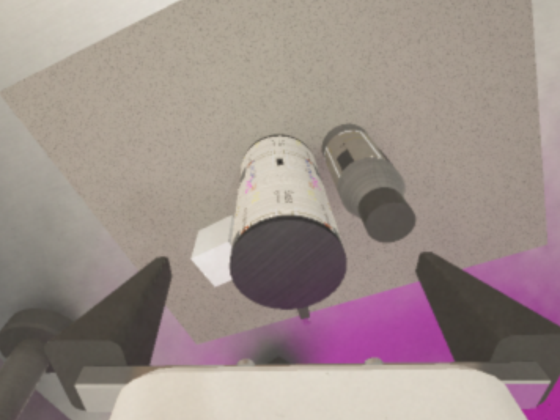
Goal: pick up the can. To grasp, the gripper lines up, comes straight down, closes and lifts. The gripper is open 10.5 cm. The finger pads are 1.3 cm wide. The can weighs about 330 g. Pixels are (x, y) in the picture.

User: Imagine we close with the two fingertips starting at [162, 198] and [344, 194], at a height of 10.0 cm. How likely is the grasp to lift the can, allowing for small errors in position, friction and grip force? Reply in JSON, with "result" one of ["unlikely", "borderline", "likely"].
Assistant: {"result": "unlikely"}
